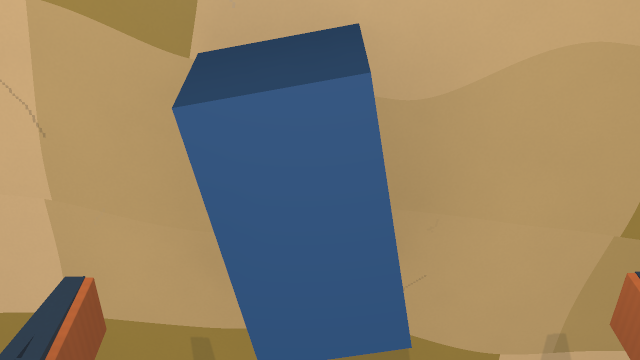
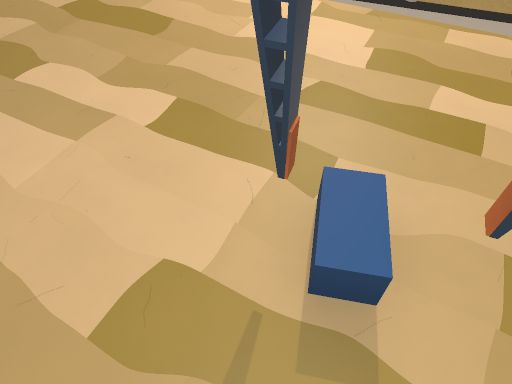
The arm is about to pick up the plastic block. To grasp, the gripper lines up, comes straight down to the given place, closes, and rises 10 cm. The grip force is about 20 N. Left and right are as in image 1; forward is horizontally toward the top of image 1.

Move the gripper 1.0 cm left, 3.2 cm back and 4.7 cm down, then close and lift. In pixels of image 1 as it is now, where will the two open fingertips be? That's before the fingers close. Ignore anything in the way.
(134, 275) and (491, 272)

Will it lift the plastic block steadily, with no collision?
Yes.

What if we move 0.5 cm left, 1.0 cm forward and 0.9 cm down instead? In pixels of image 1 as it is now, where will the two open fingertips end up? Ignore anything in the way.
(82, 240) and (590, 236)

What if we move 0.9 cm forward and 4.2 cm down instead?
(142, 166) and (555, 164)

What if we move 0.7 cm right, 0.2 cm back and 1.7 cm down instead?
(151, 259) and (611, 256)
